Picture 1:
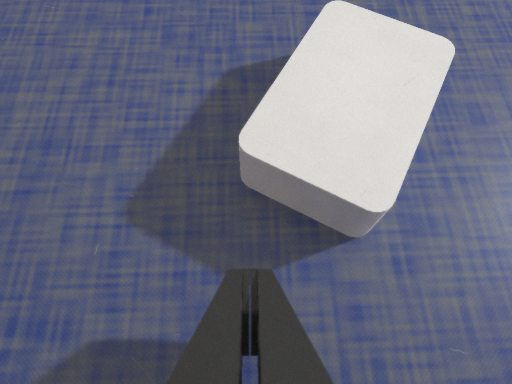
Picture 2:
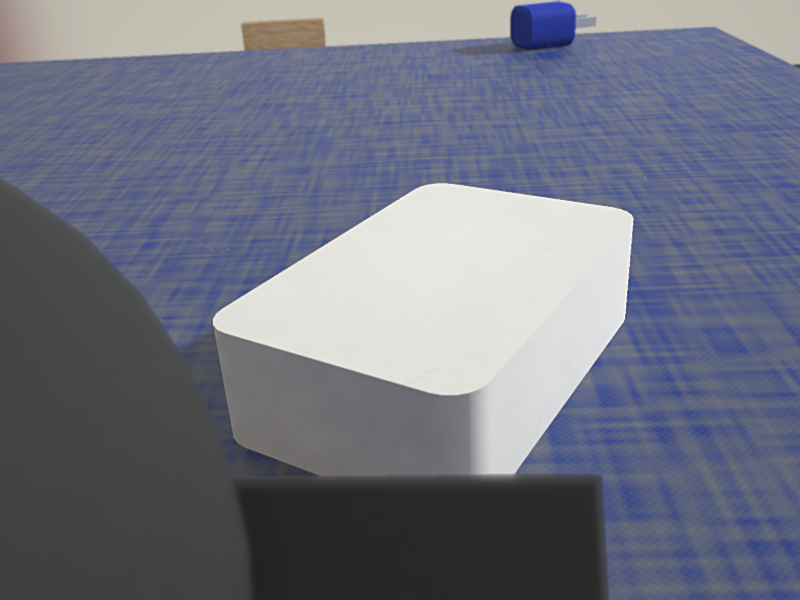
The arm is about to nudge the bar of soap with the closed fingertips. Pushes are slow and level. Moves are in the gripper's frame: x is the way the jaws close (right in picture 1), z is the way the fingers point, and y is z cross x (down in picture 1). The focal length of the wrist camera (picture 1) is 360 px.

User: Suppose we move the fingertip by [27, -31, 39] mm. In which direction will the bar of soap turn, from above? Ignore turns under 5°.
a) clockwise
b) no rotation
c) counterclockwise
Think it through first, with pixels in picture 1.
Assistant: The push goes from [250, 288] to [320, 155].
In picture 1, it goes mostly up.
The center of mass is at [346, 111]. Projected to the push's height, it's at [350, 100].
The push's line passes through the center of mass.
Pushing up, through the center of mass, slides it with almost no turn.
Answer: b

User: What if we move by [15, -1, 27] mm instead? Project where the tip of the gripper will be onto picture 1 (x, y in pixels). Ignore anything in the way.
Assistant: [288, 238]

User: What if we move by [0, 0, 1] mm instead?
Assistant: [250, 286]
